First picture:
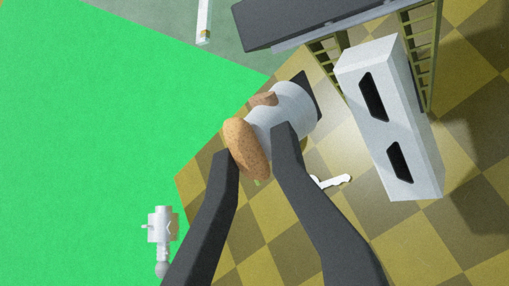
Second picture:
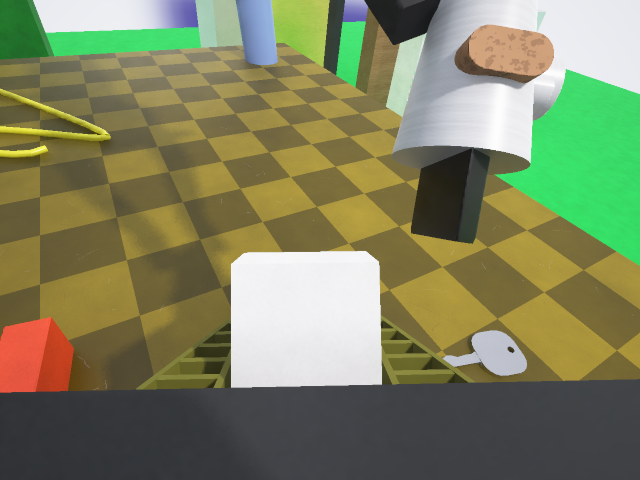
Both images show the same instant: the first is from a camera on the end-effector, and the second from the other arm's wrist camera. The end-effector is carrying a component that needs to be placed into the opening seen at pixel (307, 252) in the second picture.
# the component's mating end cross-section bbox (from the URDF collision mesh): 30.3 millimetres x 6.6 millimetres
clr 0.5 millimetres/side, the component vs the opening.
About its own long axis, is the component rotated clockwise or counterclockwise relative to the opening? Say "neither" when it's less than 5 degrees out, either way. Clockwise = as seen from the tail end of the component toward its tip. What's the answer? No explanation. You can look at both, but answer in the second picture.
neither

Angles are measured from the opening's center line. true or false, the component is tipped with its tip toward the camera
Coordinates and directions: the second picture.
false

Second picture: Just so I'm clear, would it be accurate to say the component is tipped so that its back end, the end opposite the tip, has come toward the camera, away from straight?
Yes

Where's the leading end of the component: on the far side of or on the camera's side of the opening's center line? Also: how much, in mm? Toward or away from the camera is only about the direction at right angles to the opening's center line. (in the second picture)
Camera's side, 7.6 mm

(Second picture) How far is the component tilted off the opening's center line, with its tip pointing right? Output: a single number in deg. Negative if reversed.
-11

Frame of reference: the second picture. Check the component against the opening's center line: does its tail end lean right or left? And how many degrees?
Right, 11 degrees
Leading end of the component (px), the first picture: [309, 94]
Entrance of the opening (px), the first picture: [372, 99]
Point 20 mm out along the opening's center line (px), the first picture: [365, 119]
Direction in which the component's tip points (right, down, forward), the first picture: [0.58, -0.52, 0.63]
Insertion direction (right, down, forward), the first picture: [0.40, -0.60, 0.69]
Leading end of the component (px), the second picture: [441, 238]
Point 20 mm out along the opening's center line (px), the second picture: [306, 181]
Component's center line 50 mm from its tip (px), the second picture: [479, 25]
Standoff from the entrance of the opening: 2.8 mm
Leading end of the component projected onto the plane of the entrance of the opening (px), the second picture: [441, 250]
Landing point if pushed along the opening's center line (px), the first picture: [310, 91]

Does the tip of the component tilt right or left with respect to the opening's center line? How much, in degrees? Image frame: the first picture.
Right, 11 degrees

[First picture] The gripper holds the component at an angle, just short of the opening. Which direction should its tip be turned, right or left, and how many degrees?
Left, 11 degrees
